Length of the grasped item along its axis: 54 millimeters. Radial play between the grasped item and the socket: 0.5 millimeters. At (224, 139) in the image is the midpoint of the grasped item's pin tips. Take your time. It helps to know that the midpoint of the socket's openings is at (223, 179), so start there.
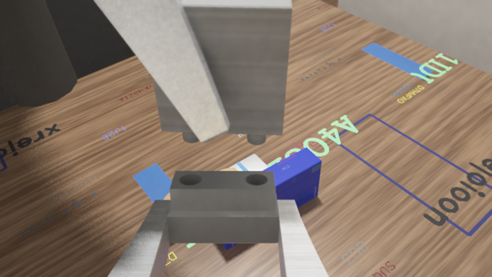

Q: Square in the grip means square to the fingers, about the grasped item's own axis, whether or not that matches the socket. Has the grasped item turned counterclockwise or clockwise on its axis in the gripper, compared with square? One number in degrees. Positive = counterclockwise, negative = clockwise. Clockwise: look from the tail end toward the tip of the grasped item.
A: 0
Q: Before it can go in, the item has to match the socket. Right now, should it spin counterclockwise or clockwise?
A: counterclockwise
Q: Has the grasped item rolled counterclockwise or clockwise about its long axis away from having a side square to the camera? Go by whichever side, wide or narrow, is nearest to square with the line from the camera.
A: clockwise
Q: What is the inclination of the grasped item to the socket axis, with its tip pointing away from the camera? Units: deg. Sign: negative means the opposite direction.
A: 15
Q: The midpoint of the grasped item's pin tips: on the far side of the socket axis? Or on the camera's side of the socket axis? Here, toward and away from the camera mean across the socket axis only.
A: far side
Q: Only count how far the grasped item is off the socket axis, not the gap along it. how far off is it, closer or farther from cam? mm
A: farther, 9.7 mm
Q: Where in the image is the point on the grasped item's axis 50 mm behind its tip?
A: (218, 9)
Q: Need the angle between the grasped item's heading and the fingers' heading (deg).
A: 37°
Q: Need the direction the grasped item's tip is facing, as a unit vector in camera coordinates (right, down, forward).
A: [0.00, 0.77, 0.64]
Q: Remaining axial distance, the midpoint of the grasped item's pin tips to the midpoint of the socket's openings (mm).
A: 11.9 mm
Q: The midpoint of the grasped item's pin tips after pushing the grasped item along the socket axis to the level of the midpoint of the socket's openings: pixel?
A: (225, 166)
